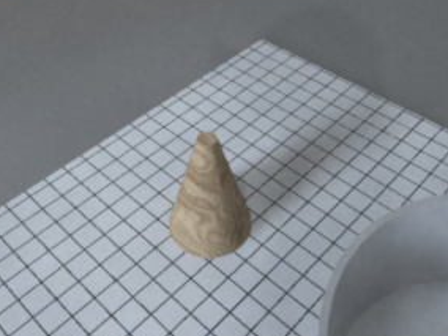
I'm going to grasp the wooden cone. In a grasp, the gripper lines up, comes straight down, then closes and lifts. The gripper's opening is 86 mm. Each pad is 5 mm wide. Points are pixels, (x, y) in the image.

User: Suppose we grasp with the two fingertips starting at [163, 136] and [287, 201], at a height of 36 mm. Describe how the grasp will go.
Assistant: It slips out as the fingers close.
